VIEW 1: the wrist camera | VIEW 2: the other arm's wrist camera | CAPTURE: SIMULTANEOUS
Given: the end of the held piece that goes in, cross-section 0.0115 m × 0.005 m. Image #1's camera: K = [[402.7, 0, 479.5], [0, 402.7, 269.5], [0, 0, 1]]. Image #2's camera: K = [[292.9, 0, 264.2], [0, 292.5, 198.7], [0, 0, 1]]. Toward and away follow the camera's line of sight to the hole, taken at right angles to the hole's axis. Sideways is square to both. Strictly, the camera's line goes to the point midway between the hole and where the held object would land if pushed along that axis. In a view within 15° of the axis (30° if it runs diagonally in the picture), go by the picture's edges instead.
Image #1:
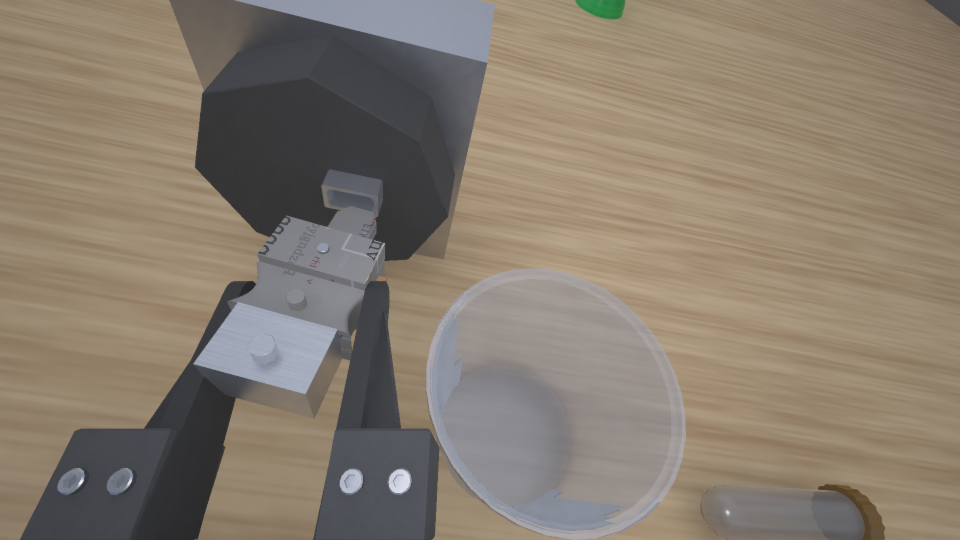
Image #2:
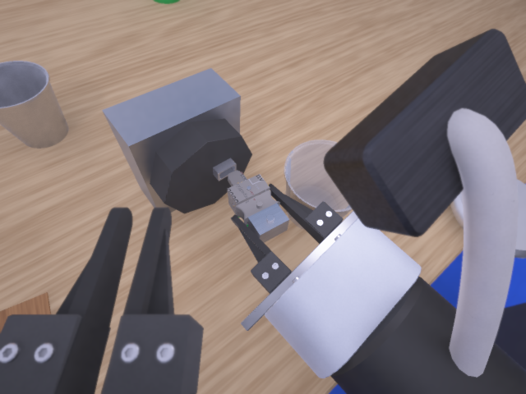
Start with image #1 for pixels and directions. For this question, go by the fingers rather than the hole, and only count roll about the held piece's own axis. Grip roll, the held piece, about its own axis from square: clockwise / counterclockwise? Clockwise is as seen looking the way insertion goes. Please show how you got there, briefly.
Across its leading end, its midline runs from [350, 209] to [374, 216]
Square in the fingers, that would run from [350, 211] to [374, 214]
So it's rolled about 11° clockwise
Final answer: Clockwise
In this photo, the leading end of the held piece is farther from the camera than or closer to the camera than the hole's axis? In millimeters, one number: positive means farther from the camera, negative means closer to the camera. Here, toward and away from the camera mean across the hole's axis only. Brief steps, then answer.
Image #1: leading end at [362, 213], hole at [350, 201]
Image #2: leading end at [232, 173], hole at [227, 172]
Let g be the gap along the axis, d the offset away from image #1's camera, and s the offset to the right in image #1
s ≈ 4.0 mm
In image #1 it looks 1.9 mm out along the axis: 0.76 g + 0.65 d - 0.01 s = 1.9
In image #2 it looks 2.4 mm across the axis (right is positive): -0.6 d + 0.8 s = 2.4
Solving: g = 1.4 mm, d = 1.3 mm
Final answer: 1.3
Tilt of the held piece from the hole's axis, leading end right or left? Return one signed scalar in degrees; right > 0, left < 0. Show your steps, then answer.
Leading end at [362, 213]
50 mm back along its center line: [272, 368]
If it were straight, that would be at [305, 381]
The difference has a component of 35.7 px left
At about 5.02 px/mm, that's 35.7 / 5.02 = 7.1 mm
Its rear end leans asin(7.1 / 50) = 8° that way, so its leading end points right
Final answer: 8
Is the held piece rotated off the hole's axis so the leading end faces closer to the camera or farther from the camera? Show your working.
If it were straight, the held piece would be seen about 50° from end-on
It's seen about 49° from end-on
Its rear end leans 50 - 49 = 1° closer to the camera, so its leading end points farther from the camera
Final answer: Farther
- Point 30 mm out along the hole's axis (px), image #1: [318, 289]
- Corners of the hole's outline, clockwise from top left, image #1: [326, 188], [373, 198], [373, 213], [328, 205]
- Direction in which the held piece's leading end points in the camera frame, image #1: [0.19, -0.74, 0.64]
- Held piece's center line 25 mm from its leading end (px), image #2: [250, 198]
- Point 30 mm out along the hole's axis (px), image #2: [253, 201]
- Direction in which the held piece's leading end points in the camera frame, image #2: [-0.52, -0.72, 0.46]
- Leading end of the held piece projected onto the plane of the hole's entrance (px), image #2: [231, 172]
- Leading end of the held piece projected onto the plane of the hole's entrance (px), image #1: [363, 209]
